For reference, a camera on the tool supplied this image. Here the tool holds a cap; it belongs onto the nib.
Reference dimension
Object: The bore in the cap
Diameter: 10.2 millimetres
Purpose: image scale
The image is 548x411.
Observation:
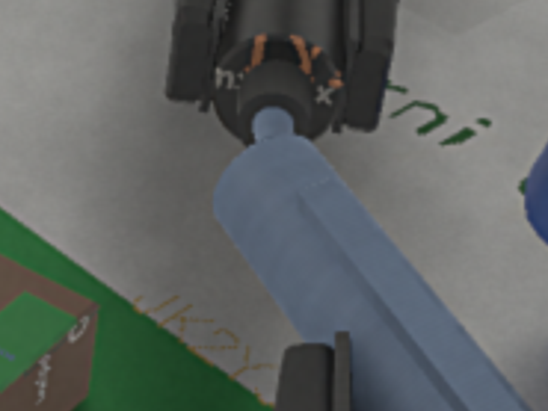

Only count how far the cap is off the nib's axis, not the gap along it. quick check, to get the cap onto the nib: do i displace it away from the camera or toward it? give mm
away from the camera, 4.1 mm
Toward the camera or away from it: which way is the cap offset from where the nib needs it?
Toward
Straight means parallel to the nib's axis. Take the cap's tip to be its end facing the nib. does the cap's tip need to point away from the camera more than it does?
yes
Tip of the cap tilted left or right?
Left
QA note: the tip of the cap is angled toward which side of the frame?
Left
